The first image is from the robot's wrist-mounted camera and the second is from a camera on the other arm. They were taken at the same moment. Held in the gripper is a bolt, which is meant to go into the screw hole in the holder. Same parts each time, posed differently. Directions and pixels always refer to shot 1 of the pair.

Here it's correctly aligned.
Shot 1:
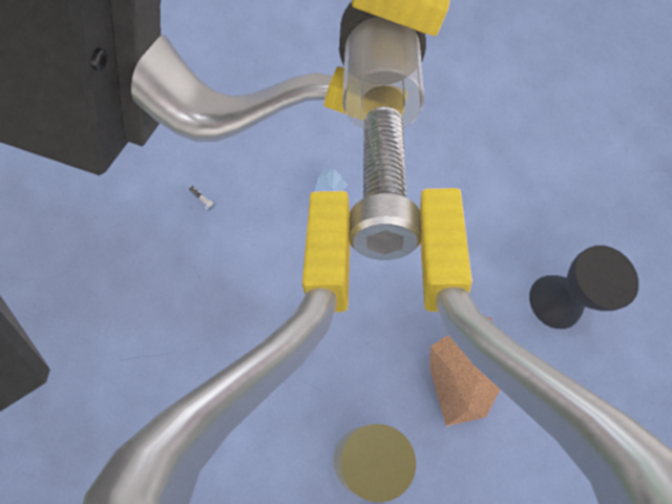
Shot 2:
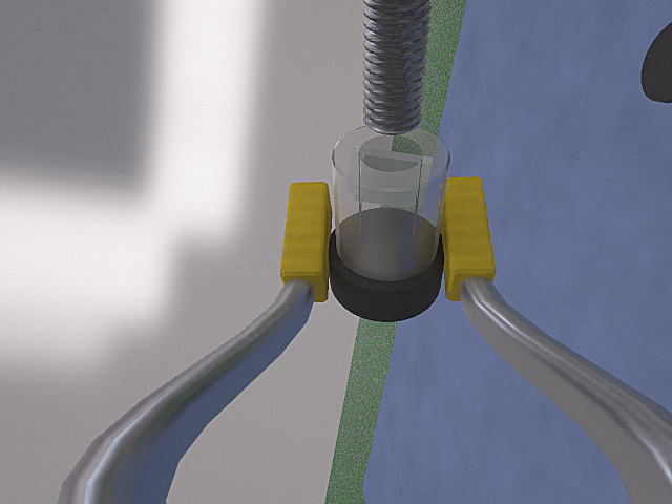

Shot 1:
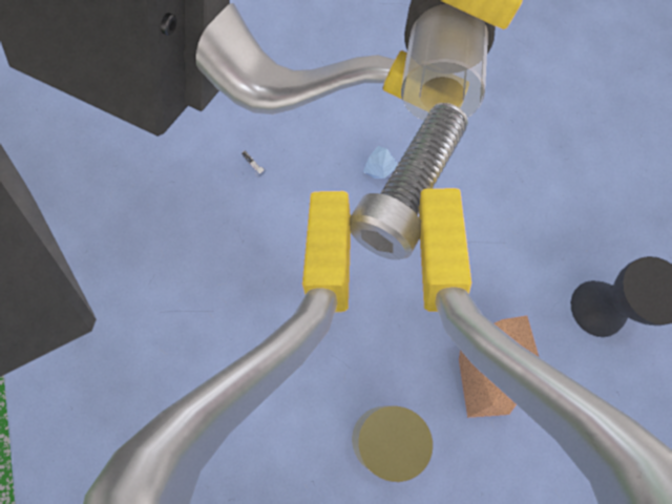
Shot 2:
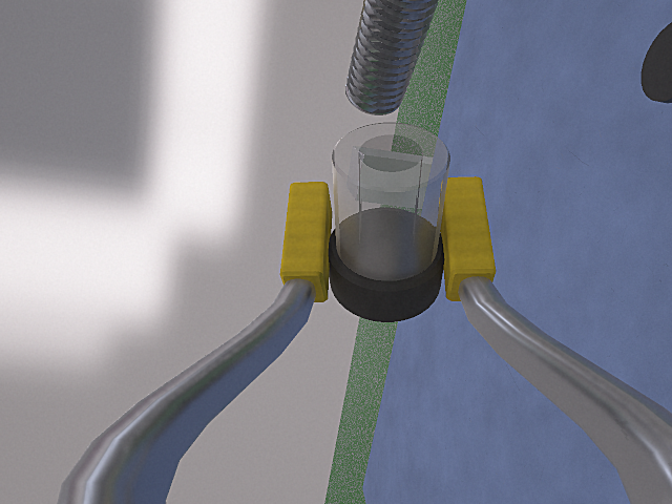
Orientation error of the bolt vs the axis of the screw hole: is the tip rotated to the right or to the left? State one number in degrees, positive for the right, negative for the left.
20
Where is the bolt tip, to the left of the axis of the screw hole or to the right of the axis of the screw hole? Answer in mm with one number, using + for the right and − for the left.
2
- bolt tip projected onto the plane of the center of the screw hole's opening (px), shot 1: (452, 87)
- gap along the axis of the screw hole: 8 mm

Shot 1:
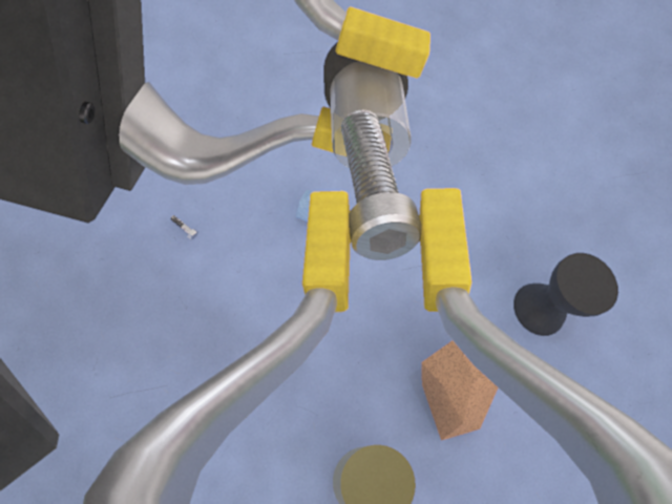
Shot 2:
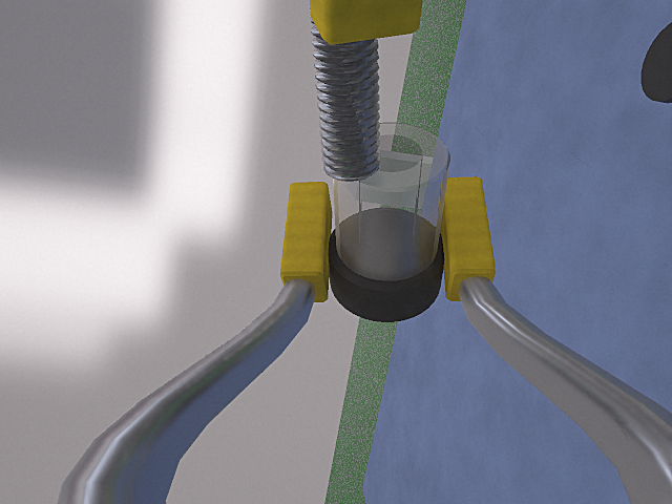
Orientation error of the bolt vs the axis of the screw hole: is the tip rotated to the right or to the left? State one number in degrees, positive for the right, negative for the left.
-6
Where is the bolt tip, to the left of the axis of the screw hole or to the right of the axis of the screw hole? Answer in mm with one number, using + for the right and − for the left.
-2
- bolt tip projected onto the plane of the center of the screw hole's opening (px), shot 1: (359, 122)
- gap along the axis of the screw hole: 1 mm

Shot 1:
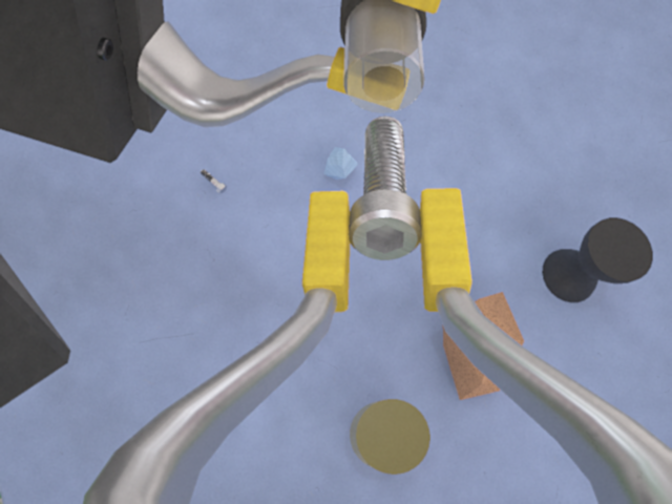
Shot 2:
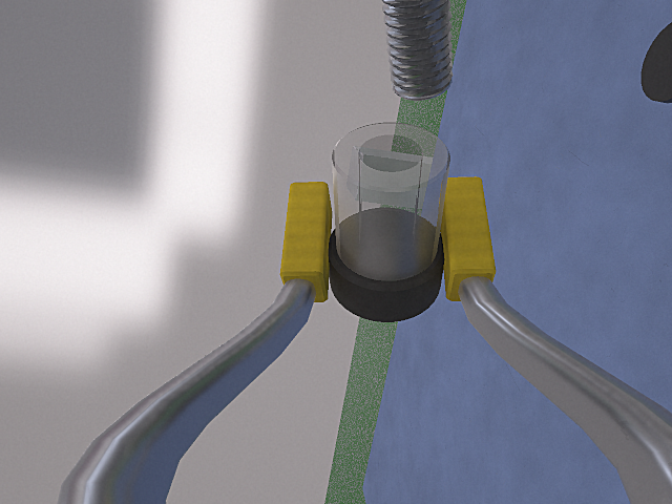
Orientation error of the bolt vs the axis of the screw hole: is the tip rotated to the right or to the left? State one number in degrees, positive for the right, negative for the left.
0
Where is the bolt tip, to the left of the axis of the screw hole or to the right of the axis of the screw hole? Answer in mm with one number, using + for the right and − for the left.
0
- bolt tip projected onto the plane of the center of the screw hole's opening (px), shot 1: (383, 98)
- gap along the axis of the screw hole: 10 mm

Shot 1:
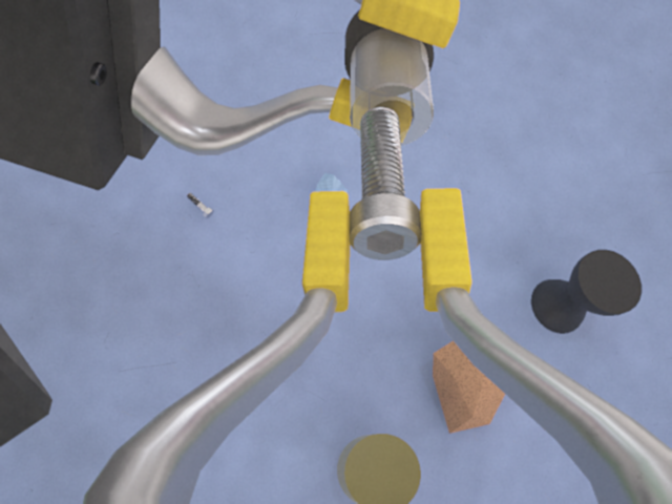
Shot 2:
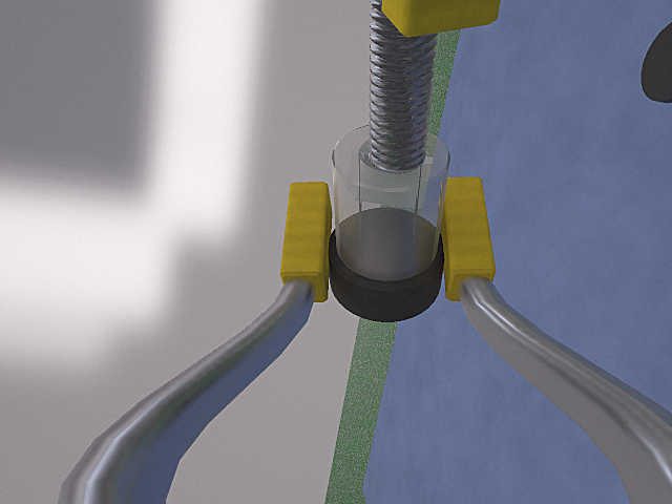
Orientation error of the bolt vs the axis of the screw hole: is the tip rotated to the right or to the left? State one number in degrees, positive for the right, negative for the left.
-1
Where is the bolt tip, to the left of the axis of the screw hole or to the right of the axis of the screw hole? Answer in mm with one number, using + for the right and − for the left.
-2
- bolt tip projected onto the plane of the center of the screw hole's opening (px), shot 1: (379, 119)
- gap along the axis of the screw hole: 1 mm

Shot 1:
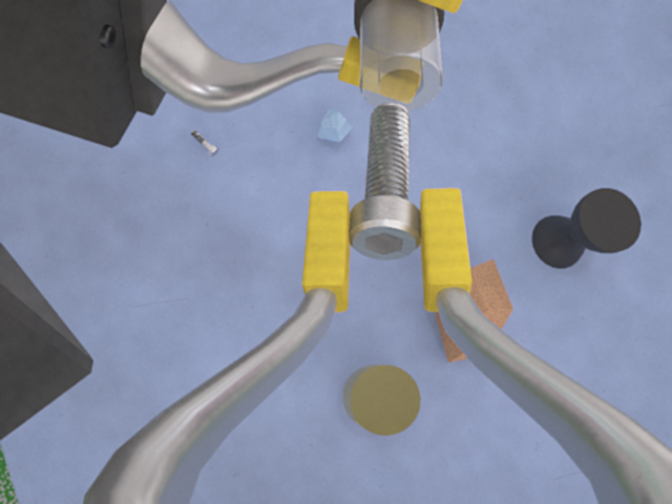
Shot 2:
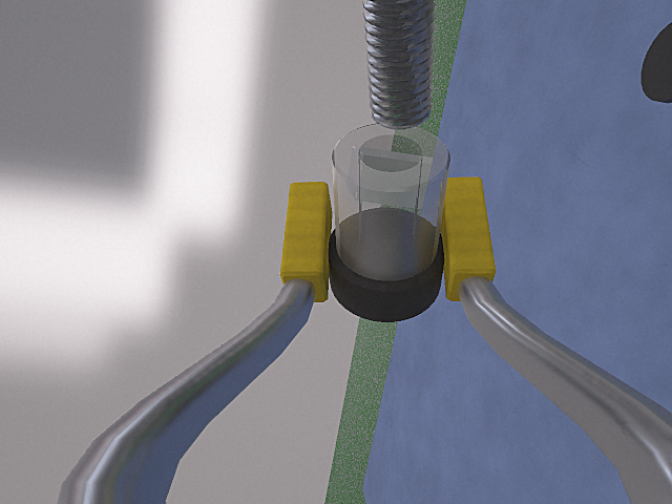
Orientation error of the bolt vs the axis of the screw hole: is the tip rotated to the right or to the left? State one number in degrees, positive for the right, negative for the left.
3
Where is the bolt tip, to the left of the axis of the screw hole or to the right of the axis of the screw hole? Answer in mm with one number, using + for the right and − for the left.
-2
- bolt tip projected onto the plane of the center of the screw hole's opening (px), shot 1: (389, 87)
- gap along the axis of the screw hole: 8 mm
